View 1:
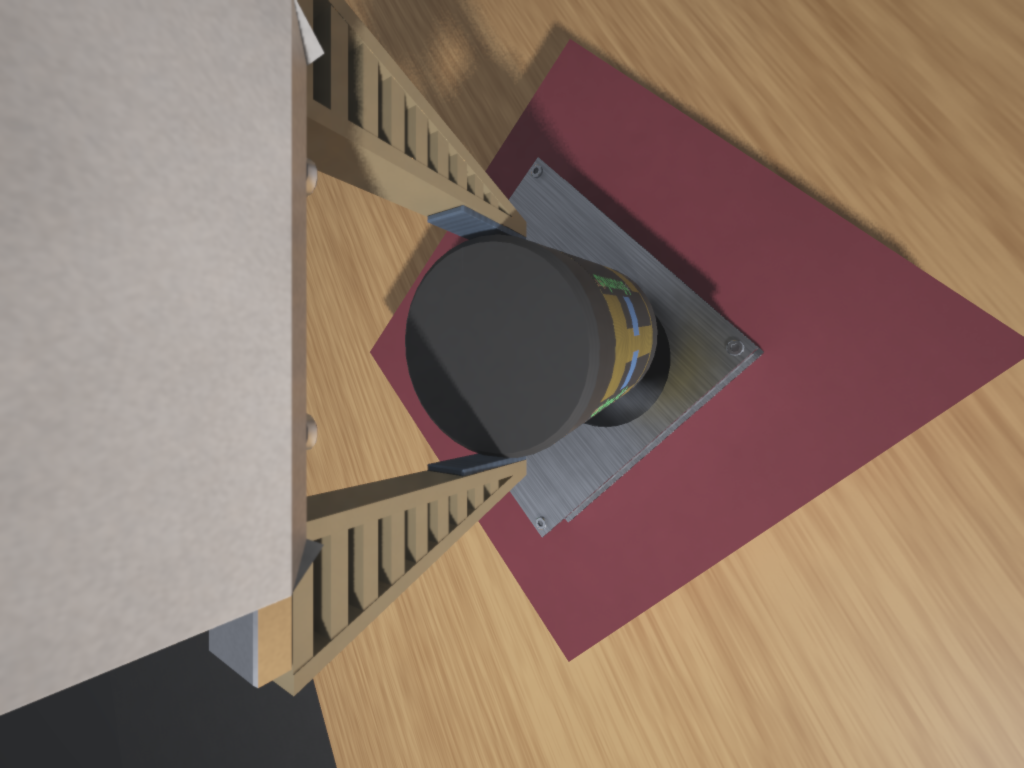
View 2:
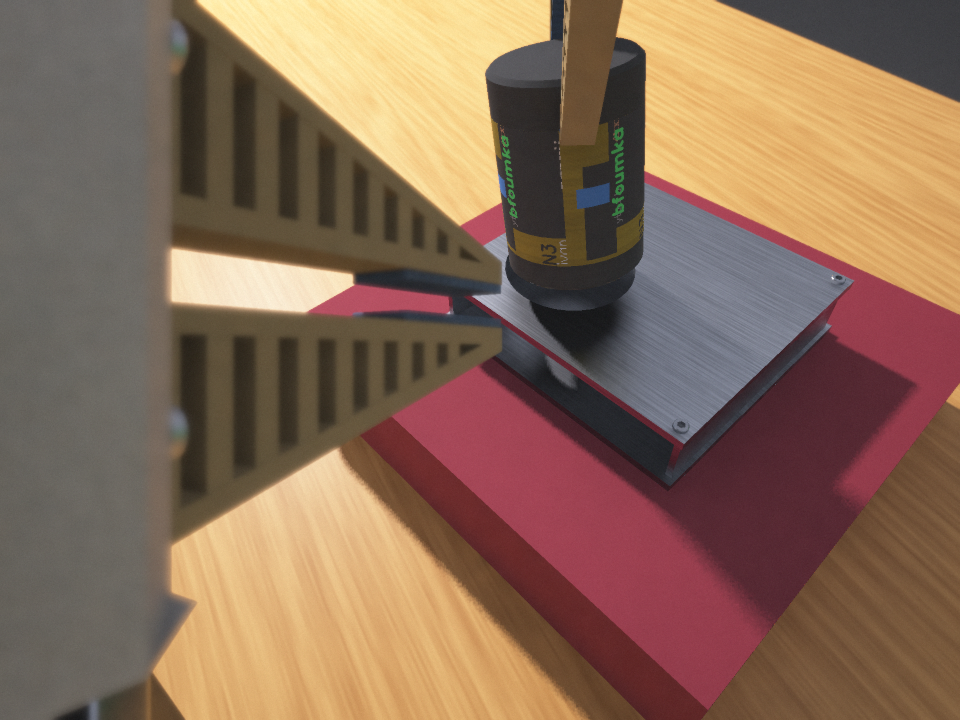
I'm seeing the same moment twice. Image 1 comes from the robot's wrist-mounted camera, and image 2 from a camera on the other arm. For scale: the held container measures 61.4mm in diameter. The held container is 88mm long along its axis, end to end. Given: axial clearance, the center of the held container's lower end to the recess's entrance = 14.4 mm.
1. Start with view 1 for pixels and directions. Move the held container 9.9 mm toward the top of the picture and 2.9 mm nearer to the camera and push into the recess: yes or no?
No. That move goes the wrong way. Tilt the held container's back end 7 degrees toward the top of the picture and 8 degrees further from the camera, pivoting on its leading end. Shift the held container 9.9 mm toward the bottom of the picture and 2.9 mm nearer to the camera. Then slide it straight in.
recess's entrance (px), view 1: (601, 360)
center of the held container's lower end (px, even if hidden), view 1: (587, 336)
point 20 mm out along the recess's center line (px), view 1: (583, 358)
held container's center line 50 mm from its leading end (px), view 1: (542, 342)
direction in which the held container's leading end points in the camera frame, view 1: [0.46, -0.14, 0.88]
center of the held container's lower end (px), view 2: (575, 256)
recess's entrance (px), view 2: (569, 266)
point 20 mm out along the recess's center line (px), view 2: (572, 233)
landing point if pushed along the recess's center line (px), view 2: (573, 280)
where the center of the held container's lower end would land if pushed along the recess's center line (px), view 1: (599, 338)
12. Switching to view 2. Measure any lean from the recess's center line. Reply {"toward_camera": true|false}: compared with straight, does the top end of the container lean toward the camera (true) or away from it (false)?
{"toward_camera": false}
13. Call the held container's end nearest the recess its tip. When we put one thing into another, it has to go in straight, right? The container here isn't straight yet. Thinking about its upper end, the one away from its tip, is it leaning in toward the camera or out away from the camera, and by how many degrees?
Out away from the camera, 7 degrees.
